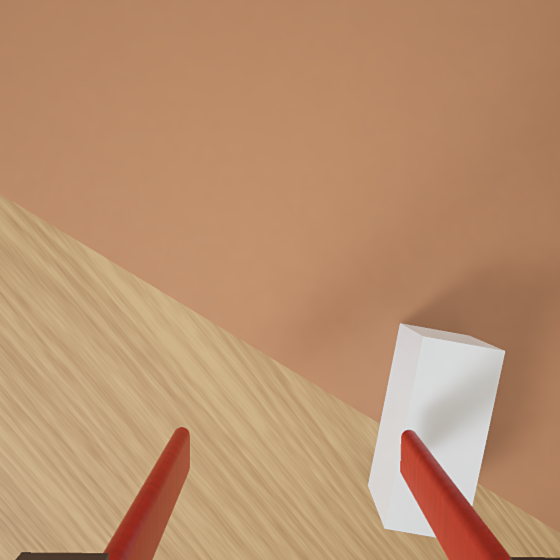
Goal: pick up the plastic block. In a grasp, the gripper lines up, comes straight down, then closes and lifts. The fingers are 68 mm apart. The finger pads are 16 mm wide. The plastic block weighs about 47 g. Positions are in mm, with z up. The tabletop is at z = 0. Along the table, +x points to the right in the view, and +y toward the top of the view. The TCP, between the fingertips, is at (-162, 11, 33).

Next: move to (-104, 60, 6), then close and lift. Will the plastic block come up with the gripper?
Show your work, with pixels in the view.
Open fingertips: (354, 292) and (531, 294)
Their height above the table: 6 mm
Way in: clear.
Between the pads: nothing. They close 5 mm to the side of it.
Answer: No.

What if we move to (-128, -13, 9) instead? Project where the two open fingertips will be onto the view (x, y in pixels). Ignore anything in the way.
(292, 485) and (469, 486)

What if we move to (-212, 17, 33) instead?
(34, 434) and (245, 436)
